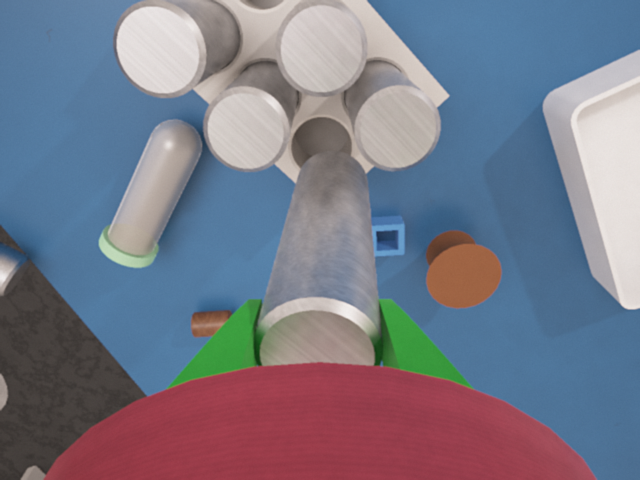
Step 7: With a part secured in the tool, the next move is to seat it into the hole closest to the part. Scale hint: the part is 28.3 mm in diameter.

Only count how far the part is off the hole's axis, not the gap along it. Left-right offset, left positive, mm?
-4.0 mm

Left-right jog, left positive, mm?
4.0 mm

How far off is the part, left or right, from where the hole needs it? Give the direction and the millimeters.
4.0 mm right

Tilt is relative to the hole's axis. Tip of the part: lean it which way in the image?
Left

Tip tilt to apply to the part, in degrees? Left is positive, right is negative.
+3°

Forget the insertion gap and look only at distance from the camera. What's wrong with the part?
Too far from the camera.

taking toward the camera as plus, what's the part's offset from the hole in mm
-3.2 mm
